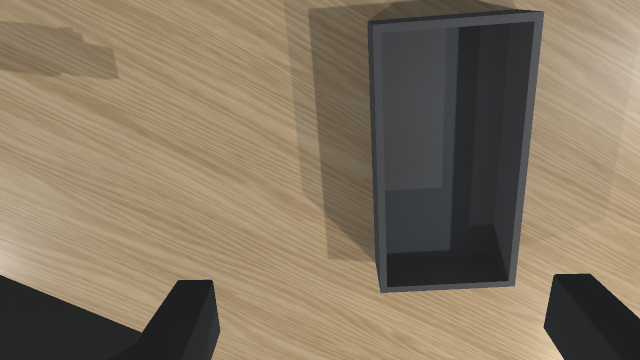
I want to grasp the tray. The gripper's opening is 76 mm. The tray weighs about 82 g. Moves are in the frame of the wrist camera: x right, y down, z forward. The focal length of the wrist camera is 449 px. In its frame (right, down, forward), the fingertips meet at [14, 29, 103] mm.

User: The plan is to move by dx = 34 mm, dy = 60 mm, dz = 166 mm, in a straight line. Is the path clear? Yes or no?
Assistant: Yes
